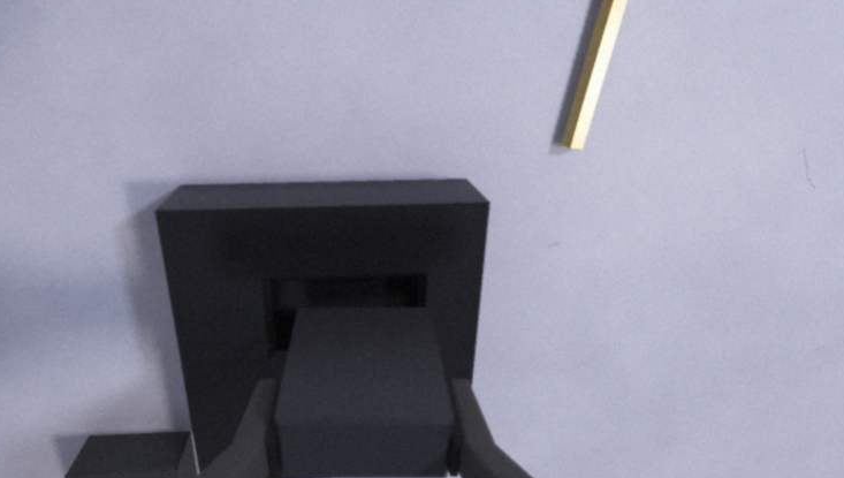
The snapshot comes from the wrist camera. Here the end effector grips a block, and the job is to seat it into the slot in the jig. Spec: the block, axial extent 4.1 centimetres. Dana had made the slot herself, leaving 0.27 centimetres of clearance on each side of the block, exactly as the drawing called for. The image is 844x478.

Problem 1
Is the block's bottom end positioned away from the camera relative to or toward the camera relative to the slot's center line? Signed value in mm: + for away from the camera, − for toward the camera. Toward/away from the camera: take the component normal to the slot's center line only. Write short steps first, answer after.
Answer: Leading end at (363, 331), slot at (346, 318)
Gap along the axis ≈ 1.9 mm
Pushed straight in, it lands at (363, 327)
Its miss has a component of 11.5 px away from the camera
Scale that way ≈ 2.97 px/mm
Offset = 11.5 / 2.97 = 3.9 mm
Answer: +3.9

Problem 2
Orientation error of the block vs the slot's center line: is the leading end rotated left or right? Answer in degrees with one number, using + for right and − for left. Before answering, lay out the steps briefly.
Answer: Leading end at (363, 331)
30 mm back along its center line: (363, 412)
If it were straight, that would be at (373, 405)
The difference has a component of 10.1 px left
At about 4.36 px/mm, that's 10.1 / 4.36 = 2.3 mm
Its tail end leans asin(2.3 / 30) = 4° that way, so its leading end points right
Answer: +4

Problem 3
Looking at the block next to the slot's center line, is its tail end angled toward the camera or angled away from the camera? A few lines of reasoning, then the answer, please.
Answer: If it were straight, the block would be seen about 34° from end-on
It's seen about 37° from end-on
Its tail end leans 37 - 34 = 3° away from the camera, so its leading end points toward the camera
Answer: Away

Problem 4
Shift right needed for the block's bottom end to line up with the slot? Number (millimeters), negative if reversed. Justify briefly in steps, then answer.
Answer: Leading end at (363, 331), slot at (346, 318)
Gap along the axis ≈ 1.9 mm
Pushed straight in, it lands at (363, 327)
Its miss has a component of 16.1 px right
Scale that way ≈ 3.46 px/mm
Offset = 16.1 / 3.46 = 4.7 mm
Answer: -4.7

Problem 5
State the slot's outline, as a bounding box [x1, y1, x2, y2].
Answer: [269, 279, 420, 355]

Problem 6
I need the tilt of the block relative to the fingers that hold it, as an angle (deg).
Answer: 0°

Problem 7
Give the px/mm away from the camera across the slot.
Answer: 3.0
